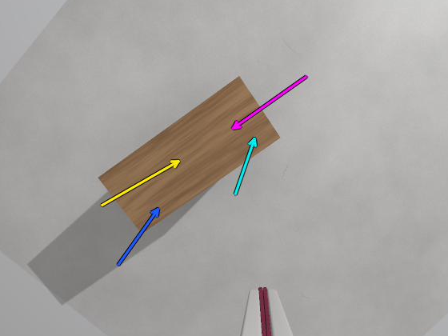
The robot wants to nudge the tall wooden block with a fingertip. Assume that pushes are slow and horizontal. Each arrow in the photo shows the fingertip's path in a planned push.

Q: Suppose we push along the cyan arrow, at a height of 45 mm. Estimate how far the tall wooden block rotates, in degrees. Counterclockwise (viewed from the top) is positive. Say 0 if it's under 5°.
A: 12

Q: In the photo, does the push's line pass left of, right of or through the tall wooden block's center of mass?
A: Right of it

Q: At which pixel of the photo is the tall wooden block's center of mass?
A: (197, 151)
